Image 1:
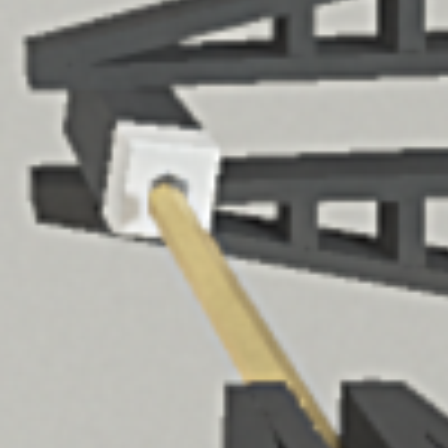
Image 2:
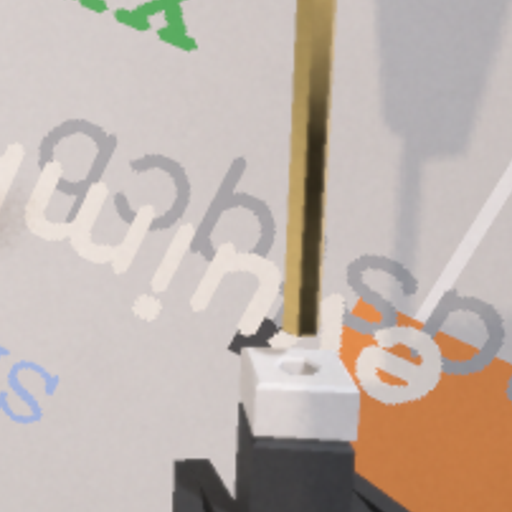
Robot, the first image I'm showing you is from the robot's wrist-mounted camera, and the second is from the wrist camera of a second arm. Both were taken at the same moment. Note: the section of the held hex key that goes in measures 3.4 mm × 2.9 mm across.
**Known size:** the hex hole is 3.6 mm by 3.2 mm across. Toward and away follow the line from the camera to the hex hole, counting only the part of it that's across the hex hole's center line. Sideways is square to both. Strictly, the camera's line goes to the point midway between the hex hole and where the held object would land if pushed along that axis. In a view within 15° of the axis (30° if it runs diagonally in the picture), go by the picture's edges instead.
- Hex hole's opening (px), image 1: x=167, y=193
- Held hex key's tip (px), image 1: x=164, y=201
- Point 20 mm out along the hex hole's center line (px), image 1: x=230, y=293
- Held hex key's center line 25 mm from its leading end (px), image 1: x=249, y=342
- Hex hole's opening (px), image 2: x=297, y=365
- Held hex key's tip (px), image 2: x=301, y=331
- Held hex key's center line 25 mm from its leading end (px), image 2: x=313, y=63
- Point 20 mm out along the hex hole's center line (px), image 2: x=310, y=155
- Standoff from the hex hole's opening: 3.0 mm
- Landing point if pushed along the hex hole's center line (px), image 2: x=299, y=360
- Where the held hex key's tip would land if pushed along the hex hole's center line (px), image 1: x=156, y=188
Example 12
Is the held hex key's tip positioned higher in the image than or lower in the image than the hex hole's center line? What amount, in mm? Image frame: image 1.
Higher, 0.5 mm
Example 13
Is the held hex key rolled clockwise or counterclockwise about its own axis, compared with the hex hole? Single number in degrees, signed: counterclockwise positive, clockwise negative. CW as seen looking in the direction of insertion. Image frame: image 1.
+7
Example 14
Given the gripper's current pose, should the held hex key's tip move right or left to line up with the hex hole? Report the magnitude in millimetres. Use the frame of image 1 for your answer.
Right, 1.0 mm
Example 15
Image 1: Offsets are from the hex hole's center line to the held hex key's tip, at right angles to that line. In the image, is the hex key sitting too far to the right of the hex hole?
No
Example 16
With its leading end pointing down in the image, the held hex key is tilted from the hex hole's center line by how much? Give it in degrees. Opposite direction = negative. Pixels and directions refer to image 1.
-1
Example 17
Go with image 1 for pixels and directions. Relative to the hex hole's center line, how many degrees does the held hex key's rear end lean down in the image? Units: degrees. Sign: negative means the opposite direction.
+1
